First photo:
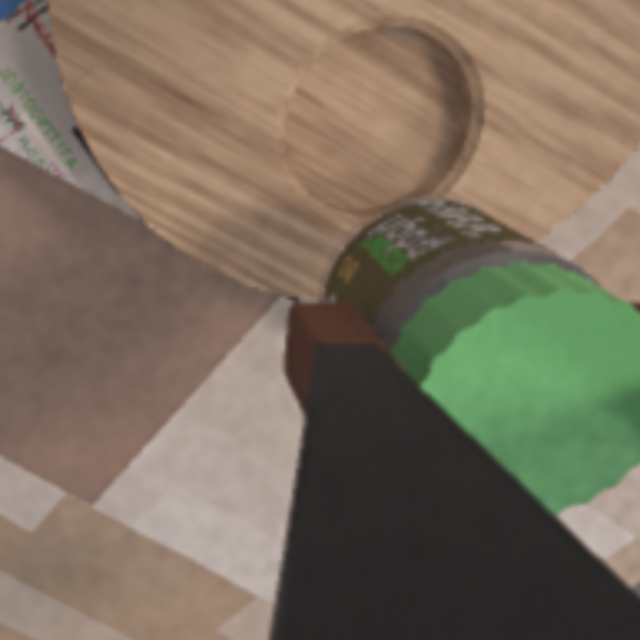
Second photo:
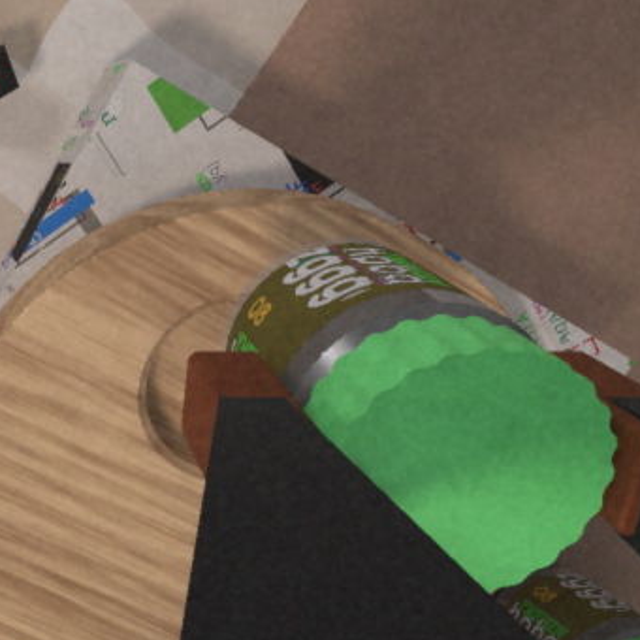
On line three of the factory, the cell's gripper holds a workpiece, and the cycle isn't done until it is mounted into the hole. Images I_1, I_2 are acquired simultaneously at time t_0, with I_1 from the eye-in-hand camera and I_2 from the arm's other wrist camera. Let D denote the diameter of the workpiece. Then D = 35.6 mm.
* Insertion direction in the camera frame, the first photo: [0.00, -0.41, 0.91]
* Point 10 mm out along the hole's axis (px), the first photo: [395, 133]
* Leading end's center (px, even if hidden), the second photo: [323, 340]
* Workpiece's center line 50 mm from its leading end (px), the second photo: [466, 482]
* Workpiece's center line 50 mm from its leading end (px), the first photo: [540, 411]
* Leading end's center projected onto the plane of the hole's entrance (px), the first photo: [357, 237]
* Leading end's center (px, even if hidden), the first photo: [411, 288]
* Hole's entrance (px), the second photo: [240, 392]

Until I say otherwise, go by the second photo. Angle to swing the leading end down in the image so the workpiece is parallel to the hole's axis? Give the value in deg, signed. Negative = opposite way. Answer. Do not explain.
0.0

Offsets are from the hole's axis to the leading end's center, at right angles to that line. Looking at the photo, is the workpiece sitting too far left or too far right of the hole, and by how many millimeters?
Too far right, 2 mm

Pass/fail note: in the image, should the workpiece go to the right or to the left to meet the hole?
To the left
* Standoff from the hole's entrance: 36 mm
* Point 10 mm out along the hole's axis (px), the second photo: [253, 411]

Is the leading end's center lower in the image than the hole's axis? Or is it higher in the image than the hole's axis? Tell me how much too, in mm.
Higher, 24 mm

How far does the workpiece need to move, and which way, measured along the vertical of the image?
24 mm toward the bottom
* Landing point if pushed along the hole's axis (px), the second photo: [264, 281]
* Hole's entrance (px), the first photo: [380, 126]
